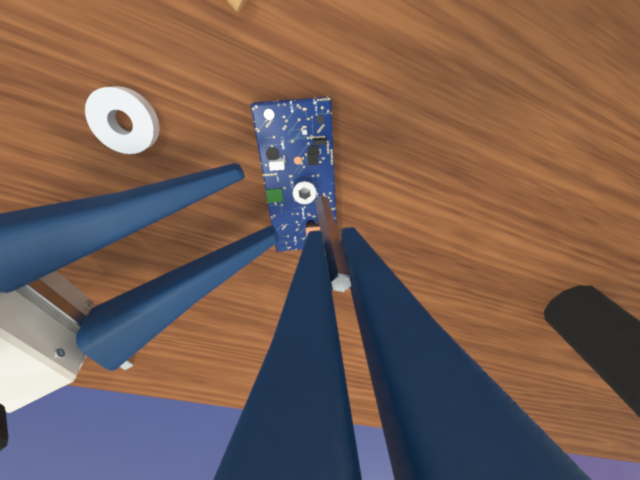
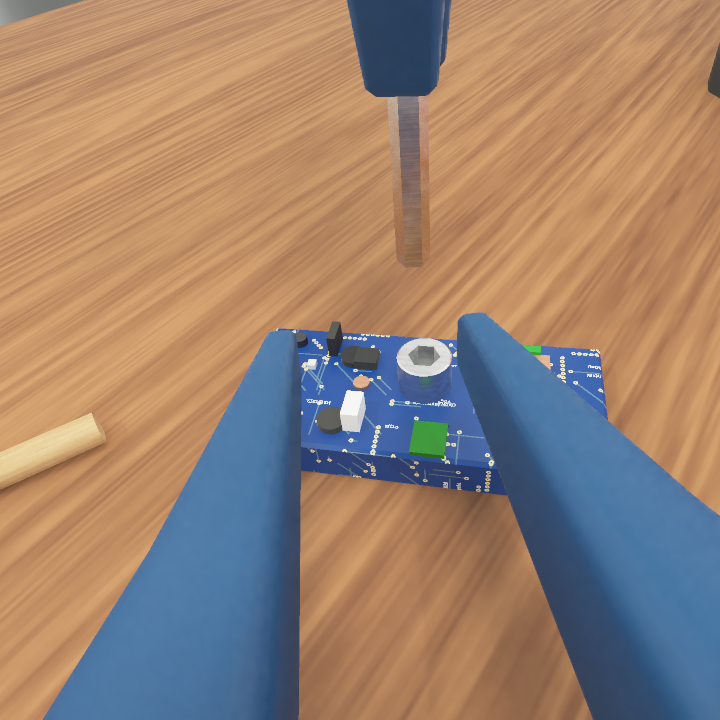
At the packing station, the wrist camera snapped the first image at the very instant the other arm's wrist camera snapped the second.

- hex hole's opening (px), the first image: (304, 193)
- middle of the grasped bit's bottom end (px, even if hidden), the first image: (322, 201)
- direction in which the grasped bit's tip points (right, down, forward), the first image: [-0.09, -0.52, 0.85]
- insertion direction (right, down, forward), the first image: [-0.08, -0.52, 0.85]
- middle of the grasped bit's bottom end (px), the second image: (413, 260)
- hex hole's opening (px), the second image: (424, 355)
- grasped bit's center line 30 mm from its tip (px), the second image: (409, 140)
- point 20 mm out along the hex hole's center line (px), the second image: (422, 294)
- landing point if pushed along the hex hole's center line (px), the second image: (416, 331)
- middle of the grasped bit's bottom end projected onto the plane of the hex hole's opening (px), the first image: (319, 186)
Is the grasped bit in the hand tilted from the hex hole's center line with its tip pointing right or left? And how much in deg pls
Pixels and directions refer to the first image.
left, 1 degree
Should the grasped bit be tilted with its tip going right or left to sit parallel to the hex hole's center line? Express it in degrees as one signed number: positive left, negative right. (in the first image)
-1
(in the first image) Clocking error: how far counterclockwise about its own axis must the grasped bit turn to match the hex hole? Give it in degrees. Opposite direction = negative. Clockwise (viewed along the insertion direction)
-10
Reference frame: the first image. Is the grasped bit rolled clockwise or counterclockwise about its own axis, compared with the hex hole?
counterclockwise
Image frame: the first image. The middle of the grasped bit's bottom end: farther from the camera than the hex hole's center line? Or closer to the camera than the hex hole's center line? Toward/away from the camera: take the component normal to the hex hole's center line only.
closer
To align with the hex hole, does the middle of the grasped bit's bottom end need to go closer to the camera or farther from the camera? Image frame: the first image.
farther
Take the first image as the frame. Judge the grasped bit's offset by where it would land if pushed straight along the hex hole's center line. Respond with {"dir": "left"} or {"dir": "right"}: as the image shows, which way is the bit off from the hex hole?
{"dir": "right"}
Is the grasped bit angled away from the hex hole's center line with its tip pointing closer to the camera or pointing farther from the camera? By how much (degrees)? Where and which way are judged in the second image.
closer, 1 degree
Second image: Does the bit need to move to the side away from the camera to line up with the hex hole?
No
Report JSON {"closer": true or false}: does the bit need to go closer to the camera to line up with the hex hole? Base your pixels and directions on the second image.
{"closer": true}
